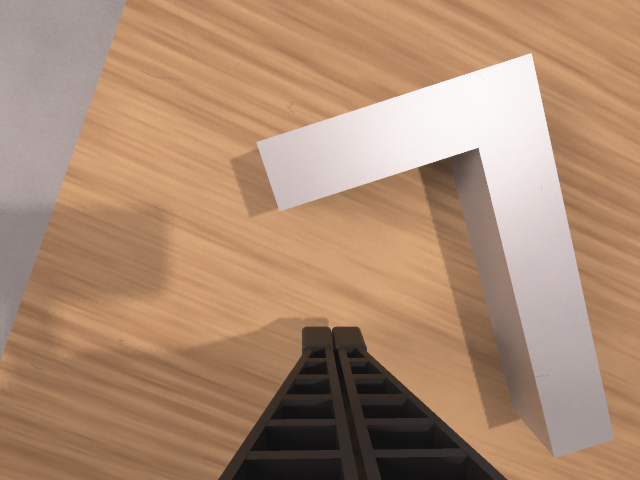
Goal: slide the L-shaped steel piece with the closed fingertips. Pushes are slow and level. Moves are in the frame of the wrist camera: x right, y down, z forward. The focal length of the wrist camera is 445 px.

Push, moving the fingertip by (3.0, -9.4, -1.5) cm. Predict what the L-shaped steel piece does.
It slides, and turns clockwise by about 35° (seen from above).

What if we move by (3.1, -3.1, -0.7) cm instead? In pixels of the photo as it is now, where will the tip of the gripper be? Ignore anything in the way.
(433, 259)

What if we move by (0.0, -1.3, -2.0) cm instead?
(332, 326)

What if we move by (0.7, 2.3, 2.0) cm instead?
(348, 404)

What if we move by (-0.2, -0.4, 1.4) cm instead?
(324, 333)

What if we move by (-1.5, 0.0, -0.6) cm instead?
(281, 360)

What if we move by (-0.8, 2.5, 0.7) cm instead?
(307, 426)
